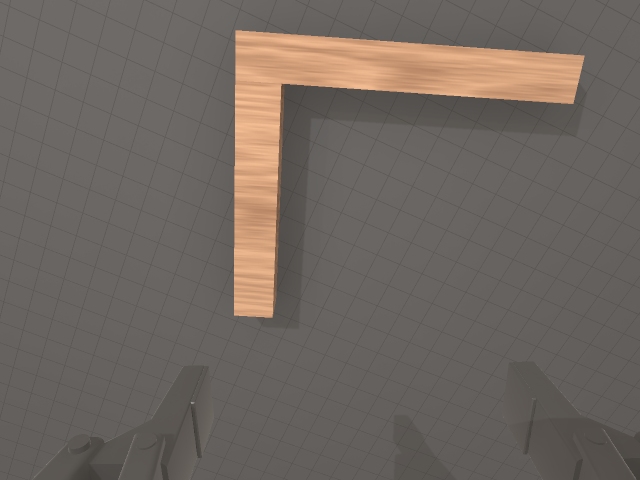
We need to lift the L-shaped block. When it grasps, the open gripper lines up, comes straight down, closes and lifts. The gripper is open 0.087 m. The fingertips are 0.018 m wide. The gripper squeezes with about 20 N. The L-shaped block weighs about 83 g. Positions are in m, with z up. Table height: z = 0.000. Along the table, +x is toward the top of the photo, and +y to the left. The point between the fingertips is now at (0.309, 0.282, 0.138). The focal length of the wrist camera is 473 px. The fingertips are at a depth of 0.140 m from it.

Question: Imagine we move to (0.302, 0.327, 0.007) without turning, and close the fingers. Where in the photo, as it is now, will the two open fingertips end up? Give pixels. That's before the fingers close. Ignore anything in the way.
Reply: (183, 254) and (337, 252)

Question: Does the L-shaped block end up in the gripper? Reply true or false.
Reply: true

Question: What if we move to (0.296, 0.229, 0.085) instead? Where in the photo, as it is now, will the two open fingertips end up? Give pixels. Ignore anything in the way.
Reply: (371, 336) and (582, 334)

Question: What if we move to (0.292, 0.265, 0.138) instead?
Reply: (271, 438) and (553, 435)

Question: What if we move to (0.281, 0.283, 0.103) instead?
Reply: (235, 393) and (459, 390)

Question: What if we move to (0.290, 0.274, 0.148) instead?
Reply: (236, 468) and (535, 464)

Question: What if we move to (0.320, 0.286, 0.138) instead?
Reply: (194, 361) and (495, 357)

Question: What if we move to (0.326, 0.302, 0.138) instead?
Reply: (136, 343) and (441, 340)
